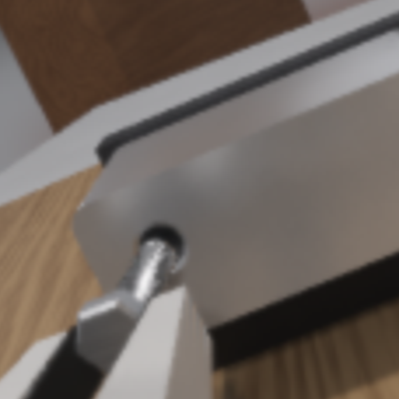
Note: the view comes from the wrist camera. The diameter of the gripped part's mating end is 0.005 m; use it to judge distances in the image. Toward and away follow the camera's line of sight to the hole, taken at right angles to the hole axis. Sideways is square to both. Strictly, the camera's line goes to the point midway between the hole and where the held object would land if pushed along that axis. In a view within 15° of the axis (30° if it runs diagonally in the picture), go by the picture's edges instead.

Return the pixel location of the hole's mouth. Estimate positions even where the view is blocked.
(160, 248)
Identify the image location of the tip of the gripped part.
(157, 258)
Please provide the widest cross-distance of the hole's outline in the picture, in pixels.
47
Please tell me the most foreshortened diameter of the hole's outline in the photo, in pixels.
44
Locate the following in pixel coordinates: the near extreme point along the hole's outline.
(167, 227)
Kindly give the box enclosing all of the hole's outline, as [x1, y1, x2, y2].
[137, 226, 184, 270]
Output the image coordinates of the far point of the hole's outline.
(153, 269)
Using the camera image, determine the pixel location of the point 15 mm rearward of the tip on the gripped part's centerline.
(133, 302)
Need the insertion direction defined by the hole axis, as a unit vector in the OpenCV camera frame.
[-0.06, -0.32, 0.95]
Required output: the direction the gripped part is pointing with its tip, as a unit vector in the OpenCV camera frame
[0.01, -0.35, 0.94]
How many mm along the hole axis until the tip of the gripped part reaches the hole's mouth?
4.1 mm
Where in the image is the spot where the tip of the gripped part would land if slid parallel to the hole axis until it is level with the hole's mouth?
(160, 248)
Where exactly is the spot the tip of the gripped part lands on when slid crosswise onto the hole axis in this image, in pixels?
(157, 258)
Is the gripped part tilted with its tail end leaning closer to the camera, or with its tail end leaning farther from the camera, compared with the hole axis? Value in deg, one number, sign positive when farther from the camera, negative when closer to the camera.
3
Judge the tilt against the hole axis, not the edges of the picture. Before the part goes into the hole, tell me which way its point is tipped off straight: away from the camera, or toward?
Toward
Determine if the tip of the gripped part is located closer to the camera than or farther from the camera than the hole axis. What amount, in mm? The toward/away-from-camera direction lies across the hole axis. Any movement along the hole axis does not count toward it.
0.0 mm
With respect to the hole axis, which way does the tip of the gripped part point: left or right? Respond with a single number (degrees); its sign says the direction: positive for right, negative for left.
3
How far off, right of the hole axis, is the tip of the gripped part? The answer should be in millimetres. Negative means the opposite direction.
0.0
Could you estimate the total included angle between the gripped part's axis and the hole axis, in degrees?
5
